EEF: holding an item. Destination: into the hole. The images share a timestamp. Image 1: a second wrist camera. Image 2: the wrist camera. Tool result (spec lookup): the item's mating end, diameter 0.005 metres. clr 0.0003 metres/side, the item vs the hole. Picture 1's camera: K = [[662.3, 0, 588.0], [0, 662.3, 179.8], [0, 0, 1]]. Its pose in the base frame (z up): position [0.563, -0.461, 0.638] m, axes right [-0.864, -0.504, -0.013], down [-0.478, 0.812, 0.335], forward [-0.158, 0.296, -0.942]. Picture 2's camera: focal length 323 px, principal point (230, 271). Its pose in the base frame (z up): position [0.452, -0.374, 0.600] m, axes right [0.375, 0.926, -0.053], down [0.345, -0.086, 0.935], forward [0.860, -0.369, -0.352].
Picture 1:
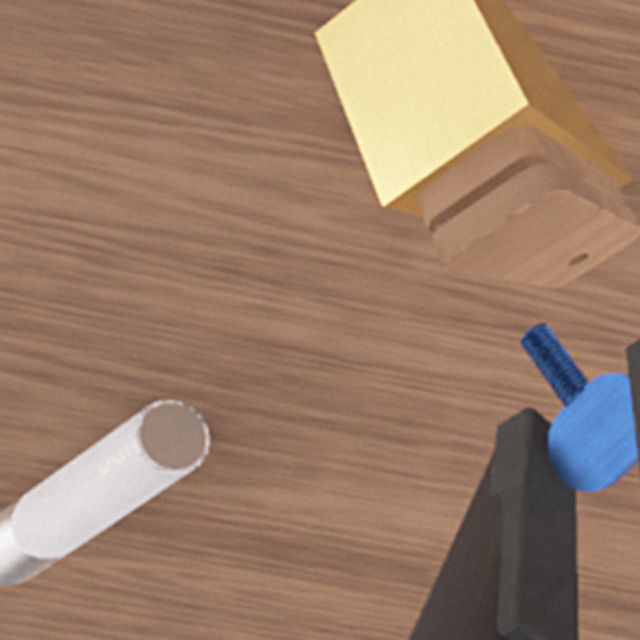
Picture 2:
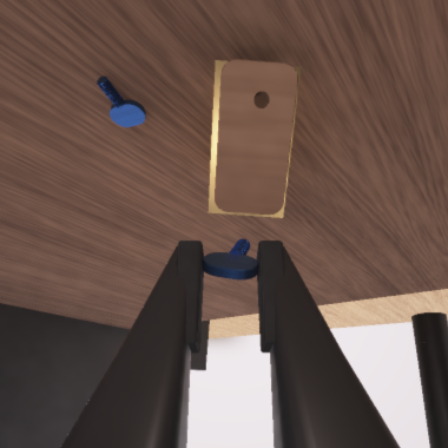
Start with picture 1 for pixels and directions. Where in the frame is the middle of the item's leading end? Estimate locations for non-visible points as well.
(533, 333)
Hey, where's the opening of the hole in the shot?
(577, 259)
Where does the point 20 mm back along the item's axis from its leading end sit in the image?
(615, 446)
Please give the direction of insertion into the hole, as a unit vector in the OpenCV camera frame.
[-0.44, -0.81, 0.38]
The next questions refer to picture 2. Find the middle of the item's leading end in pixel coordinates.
(243, 245)
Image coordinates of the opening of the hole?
(261, 99)
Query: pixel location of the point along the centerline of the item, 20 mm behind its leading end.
(228, 268)
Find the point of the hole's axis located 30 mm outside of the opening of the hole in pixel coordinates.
(272, 78)
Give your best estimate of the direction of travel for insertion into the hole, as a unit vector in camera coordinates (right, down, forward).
[0.00, -0.31, 0.95]
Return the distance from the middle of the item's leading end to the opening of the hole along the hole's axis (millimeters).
21 mm
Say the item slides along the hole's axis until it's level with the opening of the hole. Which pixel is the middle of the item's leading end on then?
(241, 232)
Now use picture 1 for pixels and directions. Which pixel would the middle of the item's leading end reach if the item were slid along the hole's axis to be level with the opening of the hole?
(479, 214)
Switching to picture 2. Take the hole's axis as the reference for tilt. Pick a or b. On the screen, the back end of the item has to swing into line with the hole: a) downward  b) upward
b
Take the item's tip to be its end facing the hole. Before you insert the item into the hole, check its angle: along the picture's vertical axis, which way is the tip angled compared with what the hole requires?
Up
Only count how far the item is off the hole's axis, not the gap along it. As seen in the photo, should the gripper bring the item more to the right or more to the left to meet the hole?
It should bring it more to the right.
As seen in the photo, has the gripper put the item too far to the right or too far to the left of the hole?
It has put it too far to the left.
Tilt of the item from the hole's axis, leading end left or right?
Right
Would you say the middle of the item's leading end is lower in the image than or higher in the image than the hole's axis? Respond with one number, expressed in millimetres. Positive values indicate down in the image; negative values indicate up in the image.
+47
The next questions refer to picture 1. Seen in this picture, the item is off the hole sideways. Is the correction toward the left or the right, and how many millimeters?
Toward the right, 13 mm
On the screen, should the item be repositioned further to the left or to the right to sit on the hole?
It should be repositioned further to the right.
